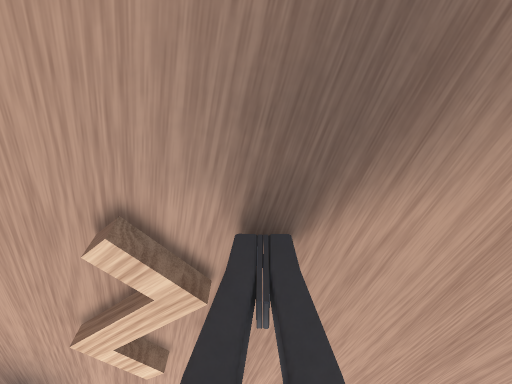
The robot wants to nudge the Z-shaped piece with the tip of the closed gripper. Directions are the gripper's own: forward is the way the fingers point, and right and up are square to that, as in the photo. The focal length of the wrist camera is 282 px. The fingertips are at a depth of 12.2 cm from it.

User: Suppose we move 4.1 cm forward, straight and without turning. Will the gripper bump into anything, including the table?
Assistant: Yes.

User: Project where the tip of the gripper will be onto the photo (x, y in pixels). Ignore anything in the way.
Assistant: [263, 192]
